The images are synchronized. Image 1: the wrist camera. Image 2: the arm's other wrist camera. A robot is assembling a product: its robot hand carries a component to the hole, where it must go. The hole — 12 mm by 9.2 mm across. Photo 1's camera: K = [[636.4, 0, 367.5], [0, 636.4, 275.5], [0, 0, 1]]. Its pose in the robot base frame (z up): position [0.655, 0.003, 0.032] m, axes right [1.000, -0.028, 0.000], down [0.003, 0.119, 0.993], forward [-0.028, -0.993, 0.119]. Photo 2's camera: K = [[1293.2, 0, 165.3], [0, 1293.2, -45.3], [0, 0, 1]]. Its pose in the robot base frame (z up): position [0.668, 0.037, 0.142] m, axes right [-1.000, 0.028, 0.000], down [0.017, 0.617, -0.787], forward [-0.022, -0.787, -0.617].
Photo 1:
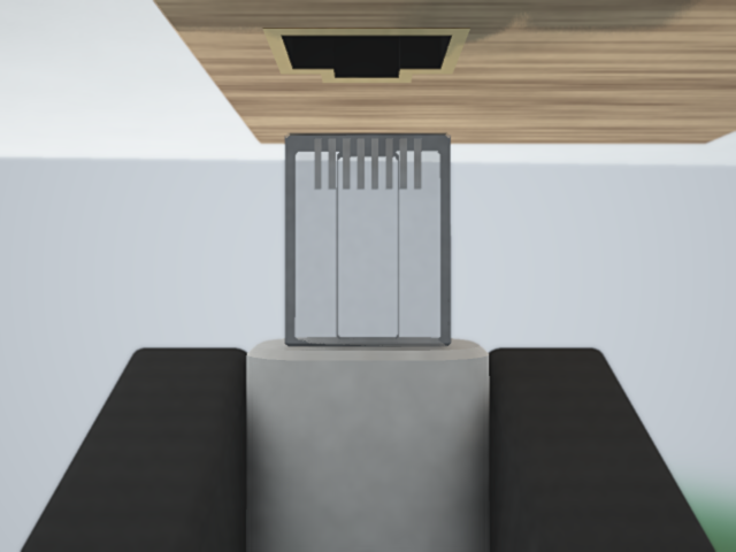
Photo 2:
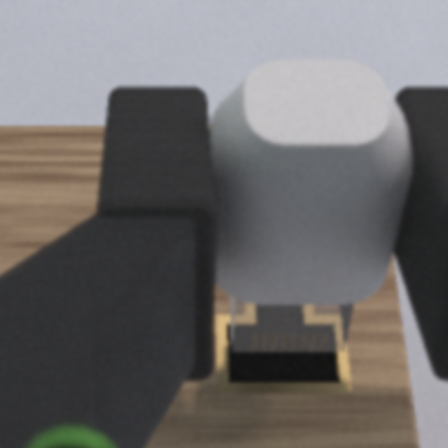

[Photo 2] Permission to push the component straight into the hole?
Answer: Yes. It's lined up and straight, so push it straight in.
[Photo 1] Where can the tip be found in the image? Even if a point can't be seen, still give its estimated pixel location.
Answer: [367, 142]
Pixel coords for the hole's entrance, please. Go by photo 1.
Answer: [366, 52]
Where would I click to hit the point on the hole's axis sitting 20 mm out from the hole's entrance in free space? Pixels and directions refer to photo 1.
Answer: [366, 318]
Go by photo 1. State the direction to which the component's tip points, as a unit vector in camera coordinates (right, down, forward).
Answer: [0.00, -1.00, 0.02]
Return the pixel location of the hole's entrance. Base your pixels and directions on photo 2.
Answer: [282, 352]
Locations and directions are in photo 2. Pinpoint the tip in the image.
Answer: [285, 323]
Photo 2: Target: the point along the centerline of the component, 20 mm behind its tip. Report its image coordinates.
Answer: [300, 219]
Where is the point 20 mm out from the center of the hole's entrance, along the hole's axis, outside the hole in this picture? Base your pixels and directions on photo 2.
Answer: [295, 256]
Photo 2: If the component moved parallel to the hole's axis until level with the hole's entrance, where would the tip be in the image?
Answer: [281, 353]
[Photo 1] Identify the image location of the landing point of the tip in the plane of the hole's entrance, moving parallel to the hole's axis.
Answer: [367, 52]
